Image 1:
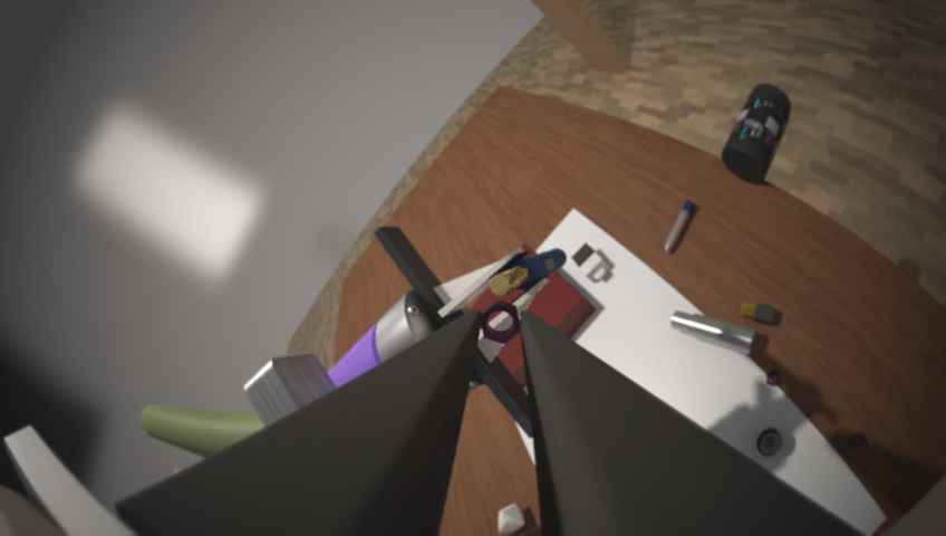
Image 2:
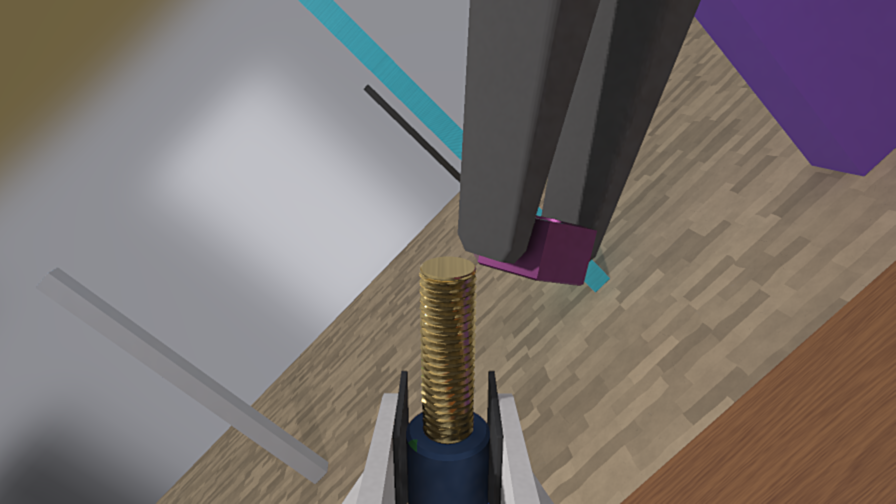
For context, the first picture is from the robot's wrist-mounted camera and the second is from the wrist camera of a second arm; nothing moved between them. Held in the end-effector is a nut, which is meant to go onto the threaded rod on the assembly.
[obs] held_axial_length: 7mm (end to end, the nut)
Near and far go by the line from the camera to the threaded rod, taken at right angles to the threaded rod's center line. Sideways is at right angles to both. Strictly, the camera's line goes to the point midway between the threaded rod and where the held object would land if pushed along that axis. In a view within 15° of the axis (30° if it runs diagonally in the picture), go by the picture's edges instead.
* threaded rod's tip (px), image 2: [447, 266]
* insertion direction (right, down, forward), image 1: [0.40, -0.11, 0.91]
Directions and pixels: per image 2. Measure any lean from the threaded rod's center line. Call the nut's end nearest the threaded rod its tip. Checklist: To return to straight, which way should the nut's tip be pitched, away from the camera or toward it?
The tip should be pitched 15° away from the camera.
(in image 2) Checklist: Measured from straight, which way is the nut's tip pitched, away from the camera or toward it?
The tip is pitched 15° toward the camera.
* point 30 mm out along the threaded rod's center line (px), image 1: [463, 302]
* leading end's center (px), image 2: [525, 270]
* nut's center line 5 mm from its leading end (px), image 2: [534, 231]
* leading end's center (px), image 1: [500, 318]
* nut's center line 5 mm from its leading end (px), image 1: [500, 322]
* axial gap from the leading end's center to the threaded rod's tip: 2.3 mm
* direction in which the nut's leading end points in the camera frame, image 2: [-0.21, 0.97, 0.12]
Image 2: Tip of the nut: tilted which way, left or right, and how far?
11° to the left
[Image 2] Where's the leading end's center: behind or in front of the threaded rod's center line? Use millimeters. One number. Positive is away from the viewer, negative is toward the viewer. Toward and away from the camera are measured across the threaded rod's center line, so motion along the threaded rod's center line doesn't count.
-6.1
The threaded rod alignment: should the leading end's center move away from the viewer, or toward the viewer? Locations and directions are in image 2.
away
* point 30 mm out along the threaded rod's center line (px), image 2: [447, 30]
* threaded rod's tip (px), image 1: [499, 285]
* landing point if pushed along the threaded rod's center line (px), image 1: [502, 317]
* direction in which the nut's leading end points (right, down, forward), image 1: [0.08, -0.12, 0.99]
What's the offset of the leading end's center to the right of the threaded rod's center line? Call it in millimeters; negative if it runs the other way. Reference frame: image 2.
+10.0
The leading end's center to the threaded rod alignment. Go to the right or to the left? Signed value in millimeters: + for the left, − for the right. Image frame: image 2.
+10.0
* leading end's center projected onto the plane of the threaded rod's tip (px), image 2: [524, 287]
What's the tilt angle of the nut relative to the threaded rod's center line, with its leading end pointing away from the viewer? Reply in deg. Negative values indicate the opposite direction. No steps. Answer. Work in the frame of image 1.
+16
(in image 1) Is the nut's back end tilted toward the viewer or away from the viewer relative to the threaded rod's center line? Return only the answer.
toward
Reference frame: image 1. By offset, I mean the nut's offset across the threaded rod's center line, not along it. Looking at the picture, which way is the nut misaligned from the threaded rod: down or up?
Down
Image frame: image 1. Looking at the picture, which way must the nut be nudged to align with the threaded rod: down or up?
Up
